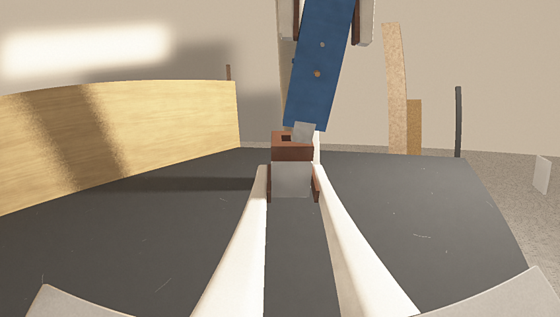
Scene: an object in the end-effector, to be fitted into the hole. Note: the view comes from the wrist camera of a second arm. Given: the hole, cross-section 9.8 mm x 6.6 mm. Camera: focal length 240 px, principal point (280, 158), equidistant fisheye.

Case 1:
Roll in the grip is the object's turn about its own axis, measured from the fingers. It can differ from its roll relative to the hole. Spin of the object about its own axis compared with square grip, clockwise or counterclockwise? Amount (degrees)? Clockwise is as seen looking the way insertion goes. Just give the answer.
Counterclockwise, 4°

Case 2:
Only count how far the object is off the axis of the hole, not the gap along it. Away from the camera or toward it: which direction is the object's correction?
Away from the camera.

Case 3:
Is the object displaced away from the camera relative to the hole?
No

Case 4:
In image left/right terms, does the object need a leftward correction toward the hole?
Yes

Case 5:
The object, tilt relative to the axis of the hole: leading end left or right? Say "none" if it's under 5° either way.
Left

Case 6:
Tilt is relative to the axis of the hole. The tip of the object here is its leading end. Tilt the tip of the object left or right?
Right

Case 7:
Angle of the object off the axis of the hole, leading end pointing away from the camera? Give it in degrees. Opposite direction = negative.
1
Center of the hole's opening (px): (291, 138)
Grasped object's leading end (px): (300, 139)
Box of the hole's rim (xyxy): [281, 134, 302, 141]
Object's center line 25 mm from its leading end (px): (312, 85)
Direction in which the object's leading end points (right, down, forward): [-0.15, 0.82, 0.55]
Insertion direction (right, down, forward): [-0.01, 0.84, 0.54]
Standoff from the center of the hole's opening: 3.7 mm
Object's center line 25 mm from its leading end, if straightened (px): (303, 84)
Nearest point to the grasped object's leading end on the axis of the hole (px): (292, 131)
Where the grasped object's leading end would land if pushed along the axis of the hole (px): (300, 147)
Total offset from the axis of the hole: 9.2 mm
